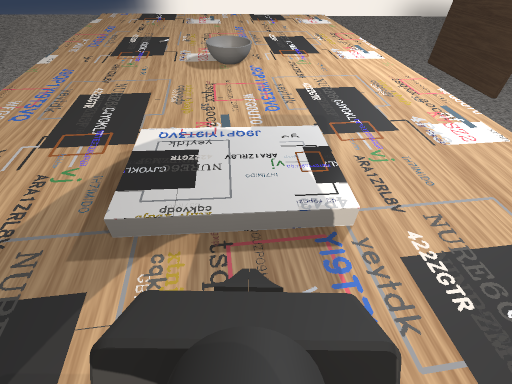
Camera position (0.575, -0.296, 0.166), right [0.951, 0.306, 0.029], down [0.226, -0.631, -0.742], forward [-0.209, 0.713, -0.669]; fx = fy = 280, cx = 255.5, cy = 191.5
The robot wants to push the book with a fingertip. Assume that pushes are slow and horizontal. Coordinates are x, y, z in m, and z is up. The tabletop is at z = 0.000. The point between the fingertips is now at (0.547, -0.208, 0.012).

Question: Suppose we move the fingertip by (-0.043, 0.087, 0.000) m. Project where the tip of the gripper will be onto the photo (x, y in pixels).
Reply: (235, 177)

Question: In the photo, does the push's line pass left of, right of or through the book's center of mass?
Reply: Through it

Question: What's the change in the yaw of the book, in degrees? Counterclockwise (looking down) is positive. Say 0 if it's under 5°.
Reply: 0

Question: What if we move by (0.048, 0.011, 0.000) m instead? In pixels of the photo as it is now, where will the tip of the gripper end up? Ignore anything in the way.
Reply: (329, 284)

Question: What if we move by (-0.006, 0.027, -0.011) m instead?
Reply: (253, 251)

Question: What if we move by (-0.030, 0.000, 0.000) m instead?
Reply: (203, 263)
